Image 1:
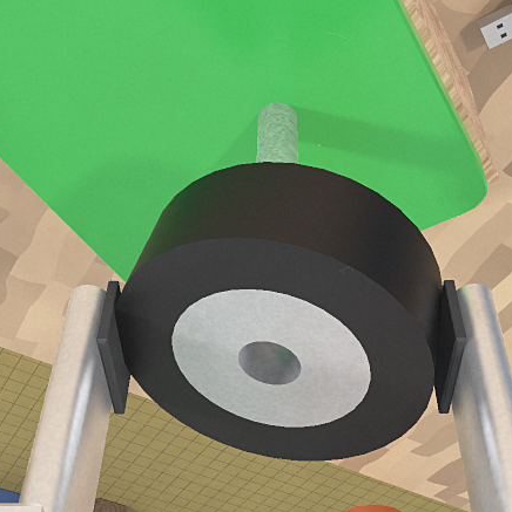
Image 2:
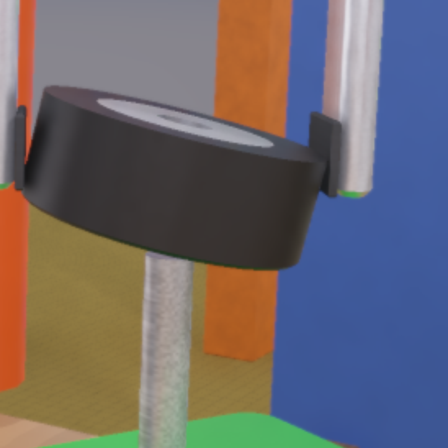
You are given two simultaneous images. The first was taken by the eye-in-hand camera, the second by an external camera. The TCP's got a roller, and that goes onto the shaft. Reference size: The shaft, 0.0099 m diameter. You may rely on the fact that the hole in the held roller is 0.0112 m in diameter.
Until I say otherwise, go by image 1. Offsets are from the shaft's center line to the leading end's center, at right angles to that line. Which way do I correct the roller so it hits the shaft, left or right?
left
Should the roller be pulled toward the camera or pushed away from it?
pushed
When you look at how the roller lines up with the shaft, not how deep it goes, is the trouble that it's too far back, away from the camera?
No
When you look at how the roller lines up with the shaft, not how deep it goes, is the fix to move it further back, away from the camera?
Yes
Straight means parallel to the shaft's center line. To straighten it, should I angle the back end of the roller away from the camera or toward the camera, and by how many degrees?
Away from the camera, 2 degrees
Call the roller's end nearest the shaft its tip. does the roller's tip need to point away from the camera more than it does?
no
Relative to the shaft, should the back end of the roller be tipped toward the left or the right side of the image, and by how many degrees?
Toward the right side, 12 degrees
